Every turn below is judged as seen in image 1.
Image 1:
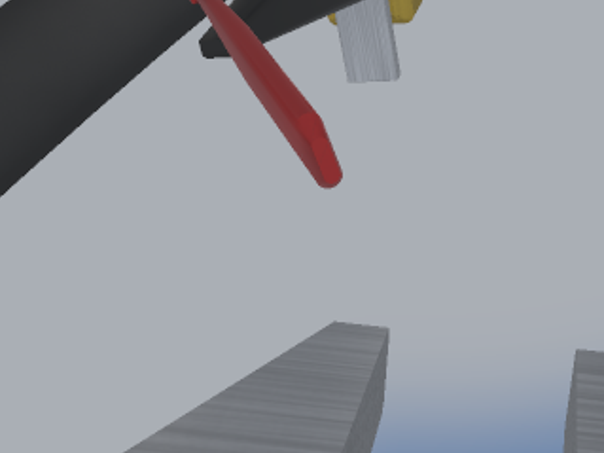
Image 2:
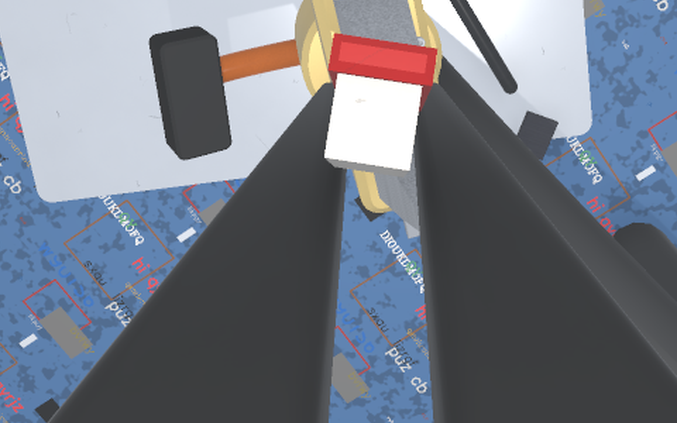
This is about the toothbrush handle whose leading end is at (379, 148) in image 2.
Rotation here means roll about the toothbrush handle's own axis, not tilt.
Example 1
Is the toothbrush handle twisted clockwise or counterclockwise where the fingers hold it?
counterclockwise
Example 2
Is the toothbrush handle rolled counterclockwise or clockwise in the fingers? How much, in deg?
counterclockwise, 9 deg
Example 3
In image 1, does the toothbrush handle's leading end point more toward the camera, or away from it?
toward
